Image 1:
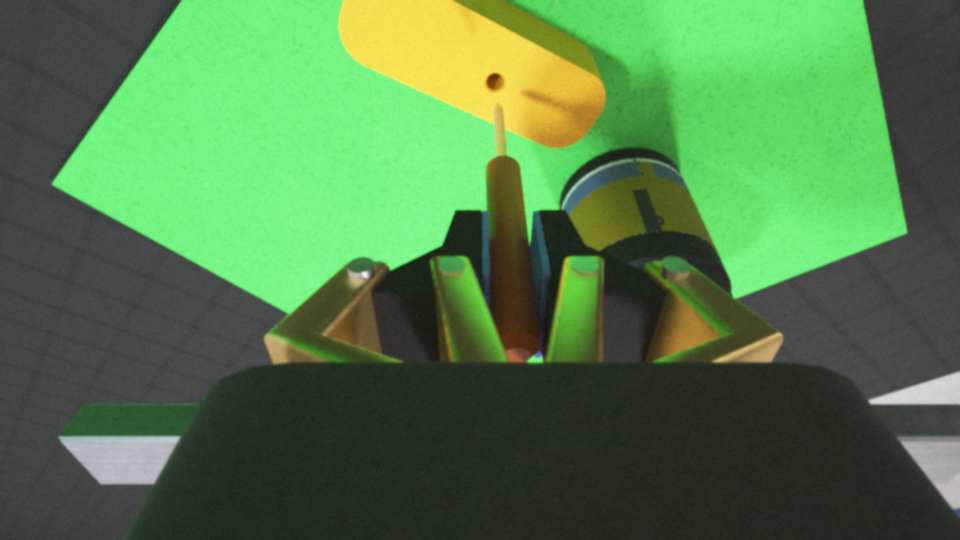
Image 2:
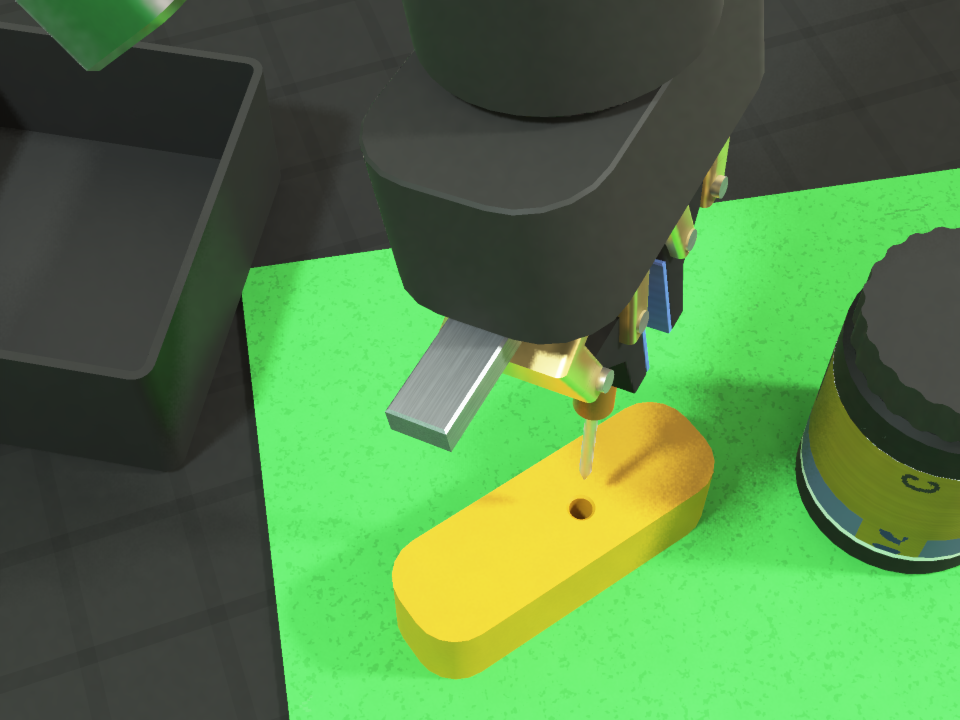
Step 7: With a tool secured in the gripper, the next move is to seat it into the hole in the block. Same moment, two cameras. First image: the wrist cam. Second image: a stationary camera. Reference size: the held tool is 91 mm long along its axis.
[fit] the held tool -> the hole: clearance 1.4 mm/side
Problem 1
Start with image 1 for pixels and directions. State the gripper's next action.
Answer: It's lined up and straight, so push it straight in.
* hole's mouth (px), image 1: (495, 82)
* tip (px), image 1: (497, 103)
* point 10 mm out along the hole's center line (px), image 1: (495, 97)
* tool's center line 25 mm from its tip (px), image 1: (501, 148)
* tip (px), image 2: (584, 479)
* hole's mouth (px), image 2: (580, 507)
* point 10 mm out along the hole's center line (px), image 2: (583, 488)
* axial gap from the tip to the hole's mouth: 14 mm
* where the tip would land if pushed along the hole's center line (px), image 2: (580, 505)
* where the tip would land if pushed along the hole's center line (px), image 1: (496, 81)
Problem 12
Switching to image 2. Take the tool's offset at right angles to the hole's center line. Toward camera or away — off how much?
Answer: 1 mm away from the camera.
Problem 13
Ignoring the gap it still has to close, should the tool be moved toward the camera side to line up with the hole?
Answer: Yes
